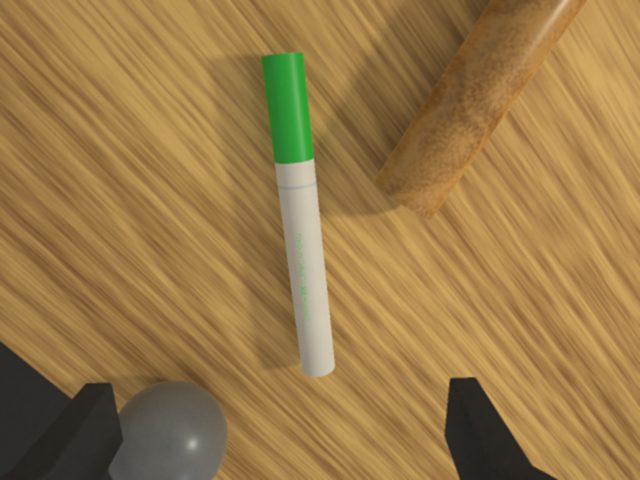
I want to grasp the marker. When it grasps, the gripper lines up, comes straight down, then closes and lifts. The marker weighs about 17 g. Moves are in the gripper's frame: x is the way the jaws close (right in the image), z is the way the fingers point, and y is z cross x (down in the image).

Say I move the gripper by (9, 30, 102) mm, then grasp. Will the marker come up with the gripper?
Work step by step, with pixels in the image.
Open fingertips: (236, 315) and (403, 312)
Their height above the table: 3 mm
Way in: clear.
The fingers overlap it by 13 mm from their tips.
Width at the pads: 17 mm
Once gripped, the pads press on it head-on.
Weight: about 17 g
Center of mass: (302, 228), 45 mm horizontally from the middle of where it's gripped
The pads can hold that.
Answer: Yes
